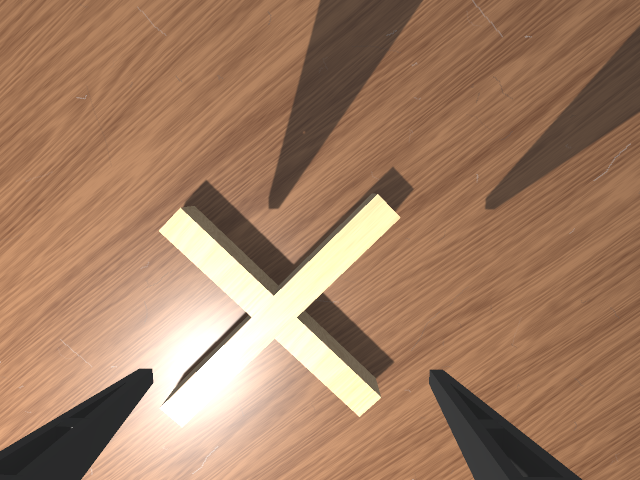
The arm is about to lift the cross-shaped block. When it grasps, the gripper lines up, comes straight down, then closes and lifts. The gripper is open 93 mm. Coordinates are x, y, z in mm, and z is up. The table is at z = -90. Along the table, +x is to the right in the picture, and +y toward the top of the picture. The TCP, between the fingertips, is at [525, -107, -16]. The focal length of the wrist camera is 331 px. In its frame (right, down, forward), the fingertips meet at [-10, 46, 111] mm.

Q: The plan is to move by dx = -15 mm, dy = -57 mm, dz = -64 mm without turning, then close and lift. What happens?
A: A finger hits the cross-shaped block on the way in.
